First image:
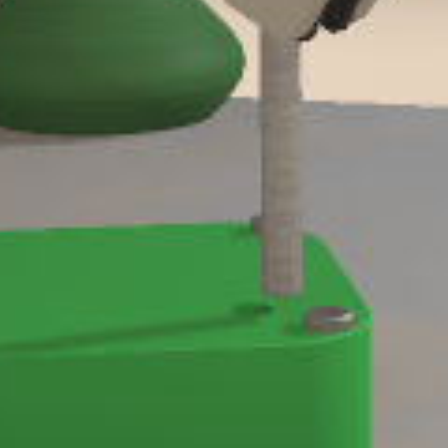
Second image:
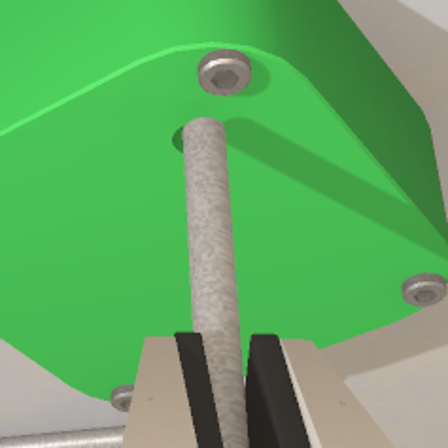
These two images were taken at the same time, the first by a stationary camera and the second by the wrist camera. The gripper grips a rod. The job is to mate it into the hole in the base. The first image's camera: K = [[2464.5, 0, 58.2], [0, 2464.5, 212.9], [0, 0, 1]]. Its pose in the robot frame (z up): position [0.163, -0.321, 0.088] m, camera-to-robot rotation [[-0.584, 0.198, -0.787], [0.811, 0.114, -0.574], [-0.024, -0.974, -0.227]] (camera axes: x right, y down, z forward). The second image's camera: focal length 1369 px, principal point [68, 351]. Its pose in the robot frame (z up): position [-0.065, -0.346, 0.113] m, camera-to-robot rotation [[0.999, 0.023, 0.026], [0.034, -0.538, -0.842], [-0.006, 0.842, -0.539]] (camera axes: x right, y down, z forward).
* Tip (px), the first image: [281, 293]
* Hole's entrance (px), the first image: [249, 309]
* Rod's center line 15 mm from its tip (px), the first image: [281, 150]
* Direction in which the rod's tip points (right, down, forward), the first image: [0.02, 0.97, 0.23]
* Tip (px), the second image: [203, 129]
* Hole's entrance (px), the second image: [196, 139]
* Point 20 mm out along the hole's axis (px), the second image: [206, 301]
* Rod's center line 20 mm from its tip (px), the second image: [214, 297]
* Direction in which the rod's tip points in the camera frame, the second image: [0.01, -0.84, 0.54]
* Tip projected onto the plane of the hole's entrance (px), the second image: [202, 112]
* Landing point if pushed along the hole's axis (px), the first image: [281, 315]
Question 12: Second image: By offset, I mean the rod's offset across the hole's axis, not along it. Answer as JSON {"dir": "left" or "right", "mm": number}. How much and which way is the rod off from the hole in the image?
{"dir": "right", "mm": 0.7}
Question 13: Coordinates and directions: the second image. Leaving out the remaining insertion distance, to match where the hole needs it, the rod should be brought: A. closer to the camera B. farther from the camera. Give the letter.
B
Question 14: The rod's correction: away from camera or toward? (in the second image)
Away from the camera.
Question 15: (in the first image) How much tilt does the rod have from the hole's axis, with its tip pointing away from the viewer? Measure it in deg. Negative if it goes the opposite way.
0
